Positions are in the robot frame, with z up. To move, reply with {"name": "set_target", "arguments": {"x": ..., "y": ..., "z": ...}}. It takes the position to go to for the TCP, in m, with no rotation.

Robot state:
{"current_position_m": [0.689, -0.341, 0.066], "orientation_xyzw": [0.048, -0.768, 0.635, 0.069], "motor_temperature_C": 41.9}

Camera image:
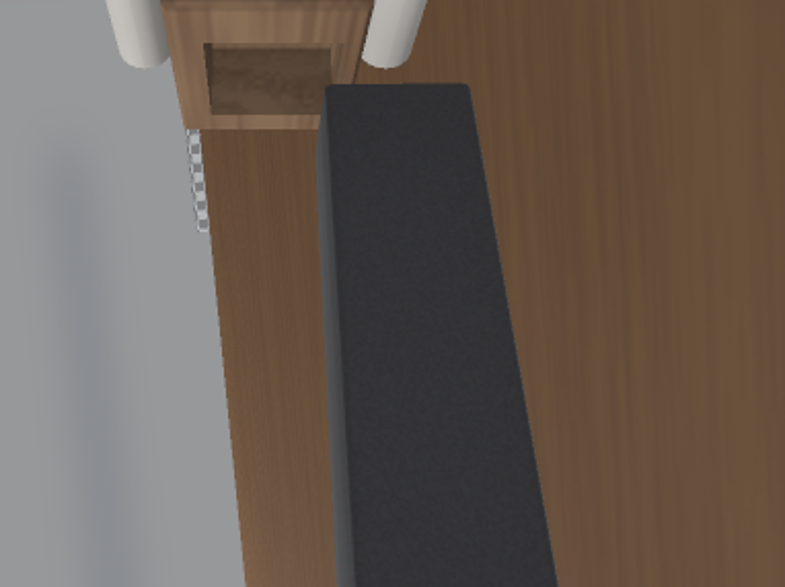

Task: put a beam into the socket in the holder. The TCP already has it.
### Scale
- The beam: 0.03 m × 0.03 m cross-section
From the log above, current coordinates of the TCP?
[0.689, -0.341, 0.066]

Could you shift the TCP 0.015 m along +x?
{"name": "set_target", "arguments": {"x": 0.704, "y": -0.341, "z": 0.066}}
